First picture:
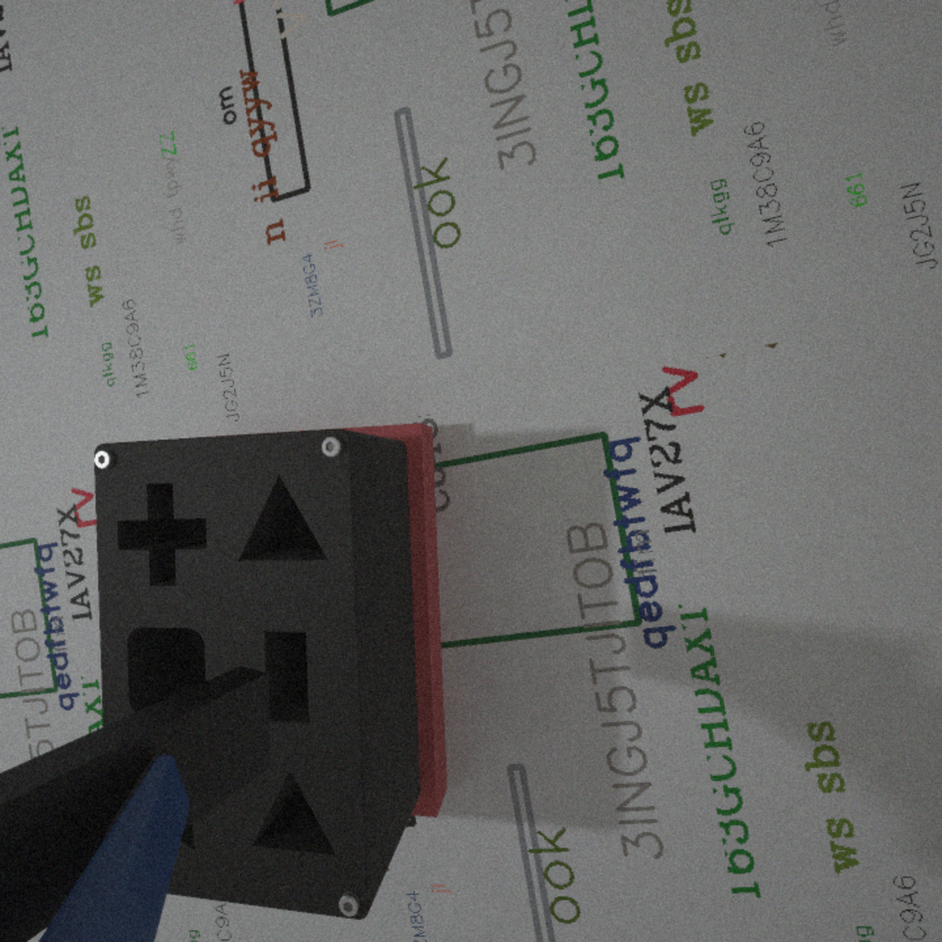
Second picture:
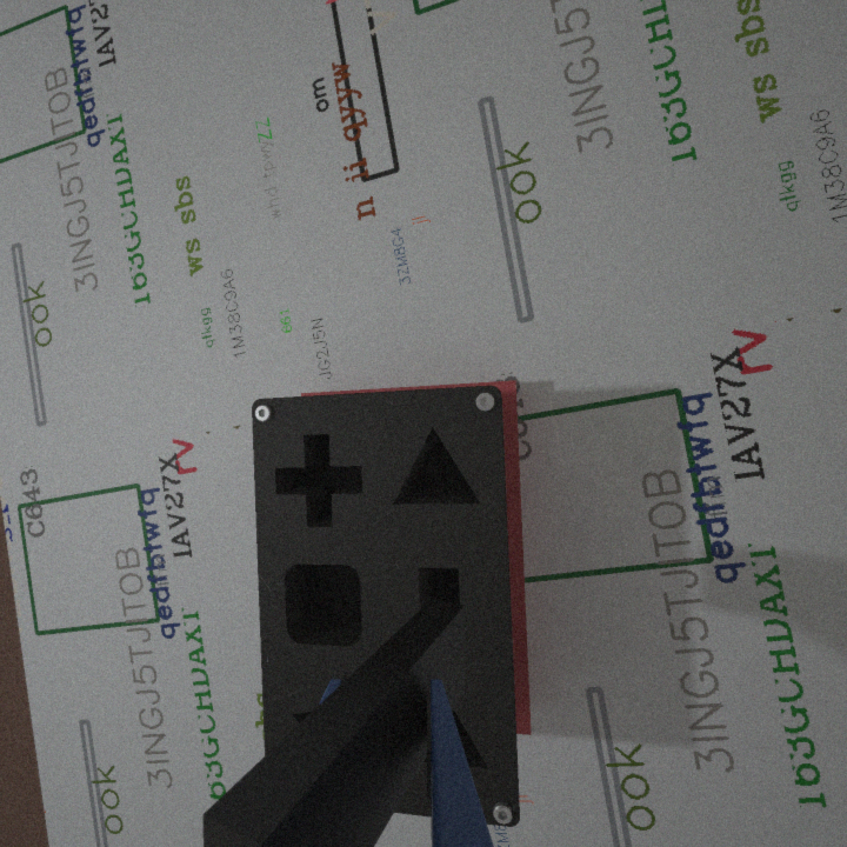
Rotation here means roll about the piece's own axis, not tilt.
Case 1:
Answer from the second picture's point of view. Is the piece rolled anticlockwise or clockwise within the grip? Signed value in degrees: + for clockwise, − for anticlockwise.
0
